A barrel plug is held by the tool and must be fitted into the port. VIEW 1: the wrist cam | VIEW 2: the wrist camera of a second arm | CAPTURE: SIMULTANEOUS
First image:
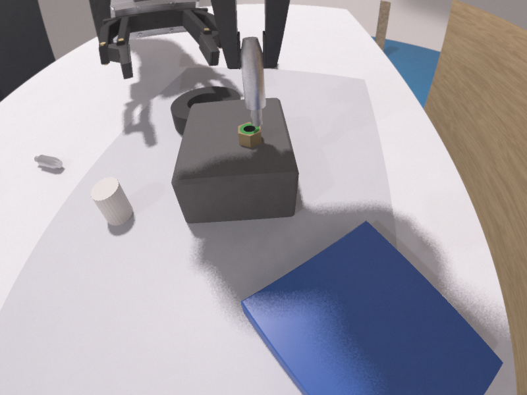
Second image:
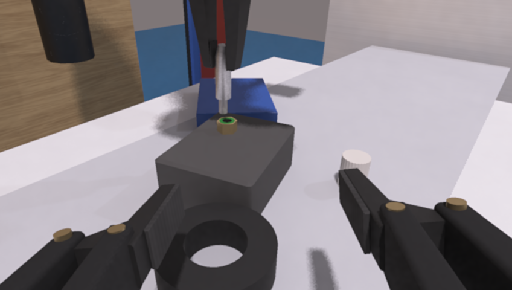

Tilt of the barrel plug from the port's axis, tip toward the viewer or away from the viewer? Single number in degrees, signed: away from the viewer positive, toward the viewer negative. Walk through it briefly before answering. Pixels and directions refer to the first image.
If it were straight, the barrel plug would be seen about 57° from end-on
It's seen about 58° from end-on
Its tail end leans 58 - 57 = 1° away from the viewer, so its tip points toward the viewer
So: -1

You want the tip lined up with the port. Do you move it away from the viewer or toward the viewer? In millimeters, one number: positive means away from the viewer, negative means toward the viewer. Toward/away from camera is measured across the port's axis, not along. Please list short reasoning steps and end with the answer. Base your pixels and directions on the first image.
The first image: tip at (257, 124), port at (249, 128)
The second image: tip at (223, 113), port at (227, 120)
Let g be the gap along the axis, d the offset away from the first image's camera, and s the offset to the right in the first image
s ≈ 3.9 mm
In the first image it looks 1.7 mm out along the axis: 0.84 g + 0.55 d - 0.01 s = 1.7
In the second image it looks 4.8 mm out along the axis: 0.91 g - 0.37 d + 0.2 s = 4.8
Solving: g = 3.5 mm, d = -2.2 mm
So: 2.2
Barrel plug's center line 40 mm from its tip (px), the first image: (250, 46)
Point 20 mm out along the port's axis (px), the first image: (247, 93)
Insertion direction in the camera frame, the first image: [0.02, 0.67, 0.74]
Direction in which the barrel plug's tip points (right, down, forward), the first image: [0.05, 0.68, 0.73]
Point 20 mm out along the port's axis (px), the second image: (226, 90)
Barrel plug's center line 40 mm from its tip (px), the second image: (223, 50)
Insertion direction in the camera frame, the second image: [-0.03, 0.88, 0.48]
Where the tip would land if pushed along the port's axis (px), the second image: (223, 118)
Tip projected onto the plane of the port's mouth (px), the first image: (257, 130)

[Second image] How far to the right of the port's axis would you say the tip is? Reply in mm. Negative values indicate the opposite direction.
-2.4

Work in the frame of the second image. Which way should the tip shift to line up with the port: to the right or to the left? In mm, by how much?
Right, 2.4 mm
